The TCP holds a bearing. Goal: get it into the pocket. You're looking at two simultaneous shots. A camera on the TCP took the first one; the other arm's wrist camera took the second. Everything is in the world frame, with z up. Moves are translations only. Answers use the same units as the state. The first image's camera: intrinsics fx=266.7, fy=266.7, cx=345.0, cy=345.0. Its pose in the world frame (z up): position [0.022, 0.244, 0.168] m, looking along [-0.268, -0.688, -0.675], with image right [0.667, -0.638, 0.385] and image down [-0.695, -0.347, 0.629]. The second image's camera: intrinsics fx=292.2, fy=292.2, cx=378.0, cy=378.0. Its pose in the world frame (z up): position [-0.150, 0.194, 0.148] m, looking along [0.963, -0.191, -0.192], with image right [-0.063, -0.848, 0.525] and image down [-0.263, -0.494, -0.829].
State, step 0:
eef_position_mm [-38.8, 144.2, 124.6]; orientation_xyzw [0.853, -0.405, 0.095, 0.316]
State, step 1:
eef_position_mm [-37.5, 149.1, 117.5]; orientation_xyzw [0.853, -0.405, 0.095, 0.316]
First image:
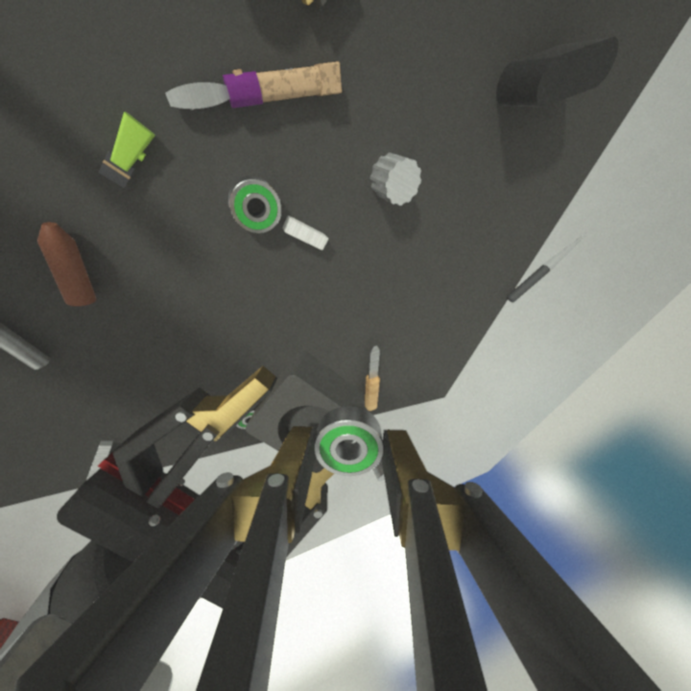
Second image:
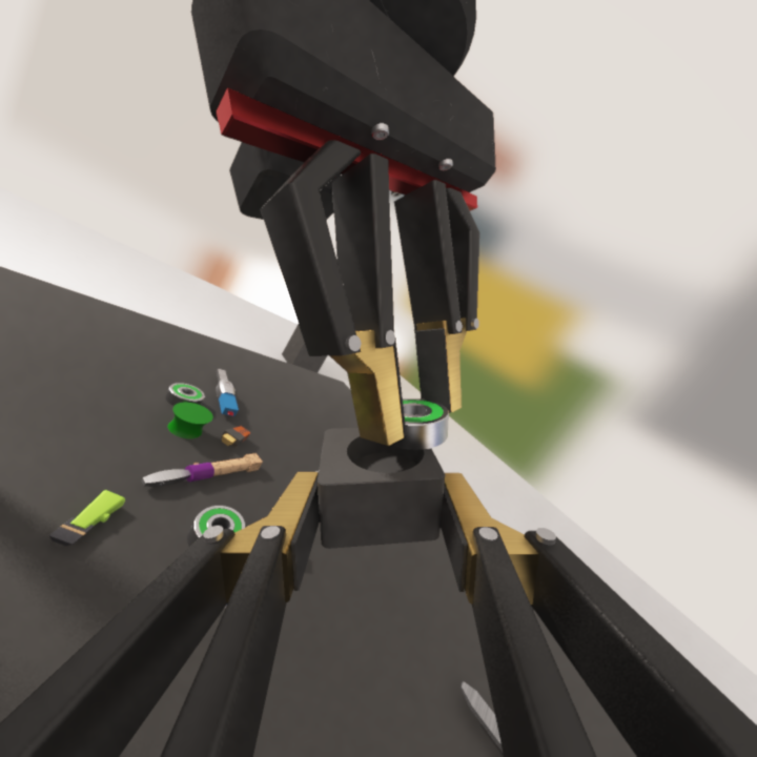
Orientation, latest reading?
[0.853, -0.405, 0.095, 0.316]
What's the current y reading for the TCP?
149.1 mm
